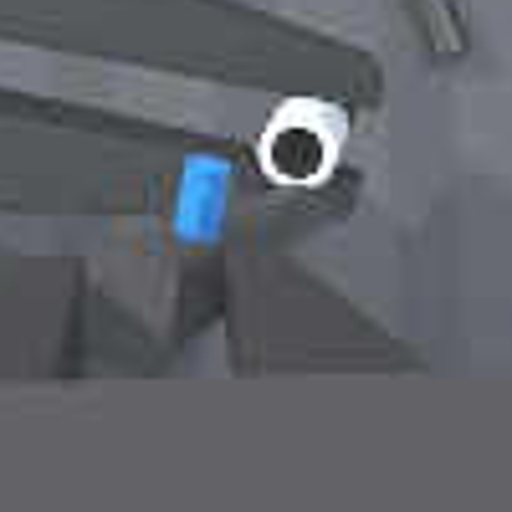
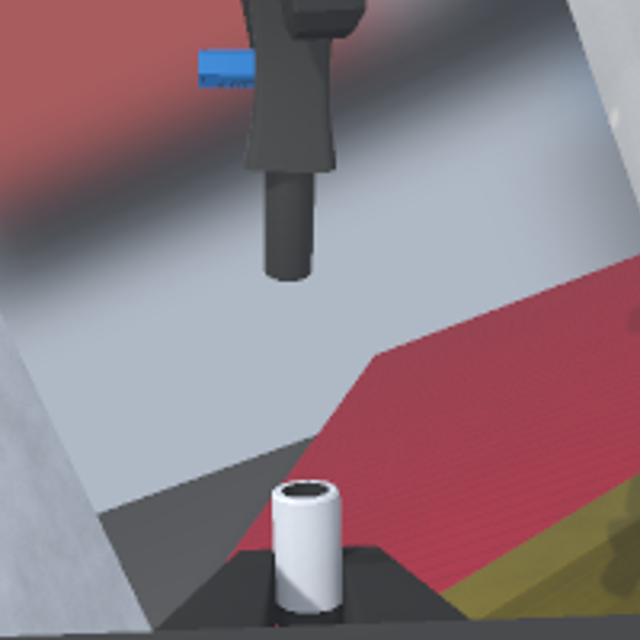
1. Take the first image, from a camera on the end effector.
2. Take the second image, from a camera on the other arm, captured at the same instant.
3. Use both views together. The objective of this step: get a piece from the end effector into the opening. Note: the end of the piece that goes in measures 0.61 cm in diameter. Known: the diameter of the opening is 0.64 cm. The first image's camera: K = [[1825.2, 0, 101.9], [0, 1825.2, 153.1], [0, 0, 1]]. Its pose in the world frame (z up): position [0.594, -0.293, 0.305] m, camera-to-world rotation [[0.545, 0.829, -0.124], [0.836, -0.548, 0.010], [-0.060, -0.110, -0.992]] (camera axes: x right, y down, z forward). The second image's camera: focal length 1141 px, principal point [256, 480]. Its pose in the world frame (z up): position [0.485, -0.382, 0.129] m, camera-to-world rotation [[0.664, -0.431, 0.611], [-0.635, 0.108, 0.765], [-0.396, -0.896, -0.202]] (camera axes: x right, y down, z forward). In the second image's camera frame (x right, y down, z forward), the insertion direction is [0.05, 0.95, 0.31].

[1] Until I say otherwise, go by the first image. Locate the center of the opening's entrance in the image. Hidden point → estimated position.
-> [297, 152]

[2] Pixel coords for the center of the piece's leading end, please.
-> [300, 211]

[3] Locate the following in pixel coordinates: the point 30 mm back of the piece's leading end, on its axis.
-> [160, 290]

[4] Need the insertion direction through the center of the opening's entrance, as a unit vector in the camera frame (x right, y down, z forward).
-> [0.21, -0.22, 0.95]

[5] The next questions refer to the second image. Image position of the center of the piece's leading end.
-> [288, 271]

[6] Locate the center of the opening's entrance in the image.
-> [305, 490]

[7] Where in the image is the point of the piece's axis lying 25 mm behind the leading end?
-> [292, 69]

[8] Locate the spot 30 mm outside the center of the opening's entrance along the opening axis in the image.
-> [296, 259]

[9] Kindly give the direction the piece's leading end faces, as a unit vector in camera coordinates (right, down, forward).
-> [0.00, 0.82, 0.58]

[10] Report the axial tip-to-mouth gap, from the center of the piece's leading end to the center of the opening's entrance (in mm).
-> 28.1 mm

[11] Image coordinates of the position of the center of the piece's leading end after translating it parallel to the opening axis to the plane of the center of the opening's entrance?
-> [297, 482]

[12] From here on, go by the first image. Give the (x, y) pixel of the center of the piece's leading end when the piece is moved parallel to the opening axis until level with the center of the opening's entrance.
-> [327, 150]

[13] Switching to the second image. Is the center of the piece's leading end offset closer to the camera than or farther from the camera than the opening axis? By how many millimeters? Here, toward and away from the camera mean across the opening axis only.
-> farther, 3.3 mm

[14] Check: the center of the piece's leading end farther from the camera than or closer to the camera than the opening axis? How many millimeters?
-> farther, 3.3 mm

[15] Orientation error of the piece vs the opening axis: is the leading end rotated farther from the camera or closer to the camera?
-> farther

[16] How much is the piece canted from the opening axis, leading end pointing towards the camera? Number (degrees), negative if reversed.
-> -17
